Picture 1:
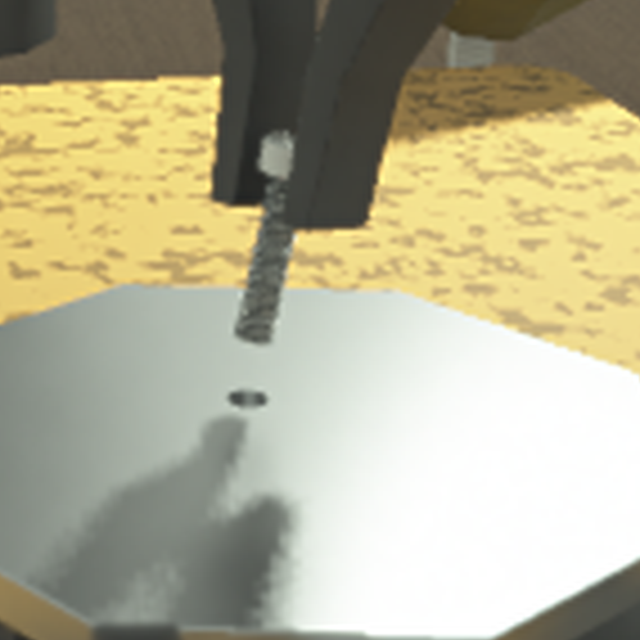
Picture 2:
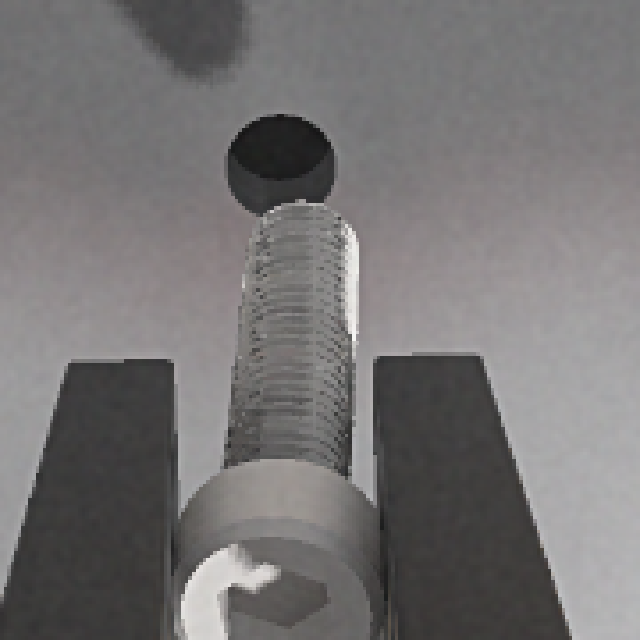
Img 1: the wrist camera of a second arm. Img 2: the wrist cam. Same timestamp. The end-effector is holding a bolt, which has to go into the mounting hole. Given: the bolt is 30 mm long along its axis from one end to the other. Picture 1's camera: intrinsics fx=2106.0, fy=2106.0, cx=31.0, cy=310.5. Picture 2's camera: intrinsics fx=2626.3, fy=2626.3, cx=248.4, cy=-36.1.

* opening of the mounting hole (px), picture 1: (247, 398)
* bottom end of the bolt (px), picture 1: (252, 339)
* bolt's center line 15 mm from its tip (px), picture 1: (274, 242)
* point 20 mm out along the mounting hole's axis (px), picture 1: (253, 271)
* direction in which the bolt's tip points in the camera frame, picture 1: [-0.18, 0.94, 0.29]
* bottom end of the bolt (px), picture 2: (303, 247)
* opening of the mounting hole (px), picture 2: (280, 167)
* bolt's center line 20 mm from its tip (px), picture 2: (286, 473)
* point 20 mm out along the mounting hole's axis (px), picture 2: (285, 298)
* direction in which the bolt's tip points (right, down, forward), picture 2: [0.06, -0.42, 0.90]
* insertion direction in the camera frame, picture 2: [0.00, -0.24, 0.97]
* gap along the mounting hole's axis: 9 mm
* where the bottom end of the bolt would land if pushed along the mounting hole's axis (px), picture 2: (300, 194)
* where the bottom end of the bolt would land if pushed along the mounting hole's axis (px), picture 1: (250, 393)
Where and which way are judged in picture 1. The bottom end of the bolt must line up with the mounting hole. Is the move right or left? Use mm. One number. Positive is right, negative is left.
0
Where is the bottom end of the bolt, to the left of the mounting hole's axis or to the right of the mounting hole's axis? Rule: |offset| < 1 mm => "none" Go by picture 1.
none
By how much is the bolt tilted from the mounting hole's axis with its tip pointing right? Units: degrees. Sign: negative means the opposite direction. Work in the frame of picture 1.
-10
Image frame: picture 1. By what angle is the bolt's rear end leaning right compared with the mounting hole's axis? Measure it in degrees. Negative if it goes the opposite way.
10
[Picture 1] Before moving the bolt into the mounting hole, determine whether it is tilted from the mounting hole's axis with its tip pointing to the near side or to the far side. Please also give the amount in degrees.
6 degrees to the near side
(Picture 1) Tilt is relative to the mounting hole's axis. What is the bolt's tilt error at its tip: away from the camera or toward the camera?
The tip is off by 6° toward the camera.
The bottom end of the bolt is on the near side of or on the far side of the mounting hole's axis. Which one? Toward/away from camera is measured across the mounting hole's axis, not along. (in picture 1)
far side
